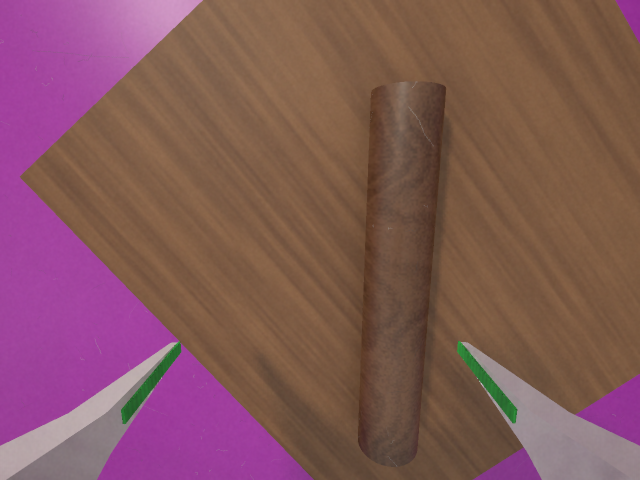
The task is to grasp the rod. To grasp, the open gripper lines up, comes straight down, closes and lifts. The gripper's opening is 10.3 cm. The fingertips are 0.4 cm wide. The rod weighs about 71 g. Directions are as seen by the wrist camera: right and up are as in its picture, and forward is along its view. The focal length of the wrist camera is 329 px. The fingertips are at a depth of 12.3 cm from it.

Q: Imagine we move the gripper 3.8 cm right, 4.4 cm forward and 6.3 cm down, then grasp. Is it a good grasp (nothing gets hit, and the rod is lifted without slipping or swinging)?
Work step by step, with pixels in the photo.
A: Open fingertips: (293, 442) and (496, 442)
Their height above the table: 1.7 cm
Way in: clear.
The fingers overlap it by 1.3 cm from their tips.
Width at the pads: 2.9 cm
Once gripped, the pads press on it about 10° from head-on.
Weight: about 71 g
Center of mass: (396, 285), 8.4 cm horizontally from the middle of where it's gripped
The pads can hold that.
Answer: Yes.

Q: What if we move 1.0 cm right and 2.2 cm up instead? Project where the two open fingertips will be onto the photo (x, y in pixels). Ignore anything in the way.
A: (207, 288) and (484, 288)

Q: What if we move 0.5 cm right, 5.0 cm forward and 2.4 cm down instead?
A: (231, 360) and (427, 360)

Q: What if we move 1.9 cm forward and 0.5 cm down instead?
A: (199, 343) and (439, 343)
